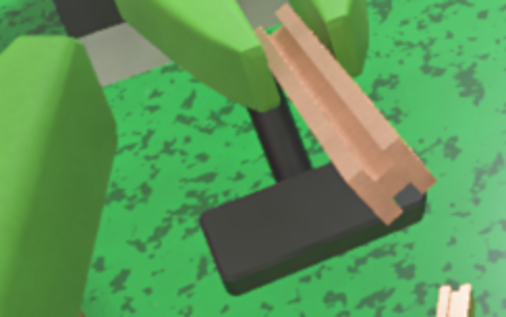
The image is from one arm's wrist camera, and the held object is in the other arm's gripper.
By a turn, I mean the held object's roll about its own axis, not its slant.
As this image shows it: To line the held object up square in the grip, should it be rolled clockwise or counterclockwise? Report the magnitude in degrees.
22.3° clockwise
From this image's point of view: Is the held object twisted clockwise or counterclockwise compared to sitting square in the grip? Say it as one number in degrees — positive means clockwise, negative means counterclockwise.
-22.3
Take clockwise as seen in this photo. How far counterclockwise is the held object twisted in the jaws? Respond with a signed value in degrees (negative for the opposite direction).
22.3
